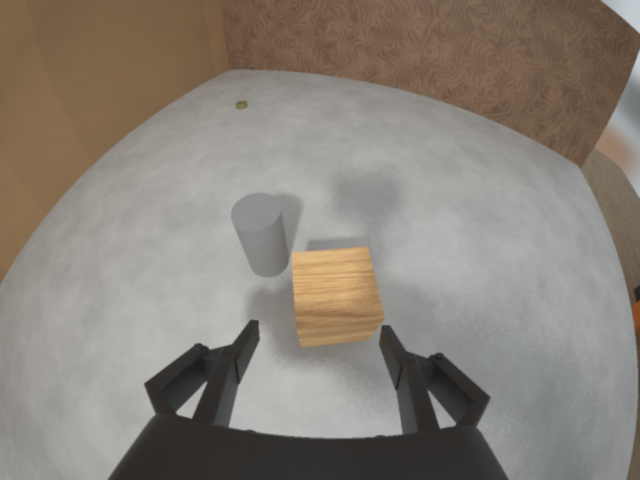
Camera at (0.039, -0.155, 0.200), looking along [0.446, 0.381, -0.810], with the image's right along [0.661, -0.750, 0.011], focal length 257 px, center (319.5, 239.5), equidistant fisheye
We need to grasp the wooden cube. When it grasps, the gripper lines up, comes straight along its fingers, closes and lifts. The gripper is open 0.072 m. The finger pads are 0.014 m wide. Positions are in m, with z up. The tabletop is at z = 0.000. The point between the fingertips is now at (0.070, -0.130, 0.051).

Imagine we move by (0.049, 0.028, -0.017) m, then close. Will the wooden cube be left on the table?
No.

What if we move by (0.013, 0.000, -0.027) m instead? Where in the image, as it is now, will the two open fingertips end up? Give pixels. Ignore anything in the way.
(280, 328) and (382, 330)

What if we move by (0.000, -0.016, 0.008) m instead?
(276, 345) and (405, 347)

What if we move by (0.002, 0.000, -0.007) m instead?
(263, 330) and (379, 335)

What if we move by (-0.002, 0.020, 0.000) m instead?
(236, 310) and (352, 317)
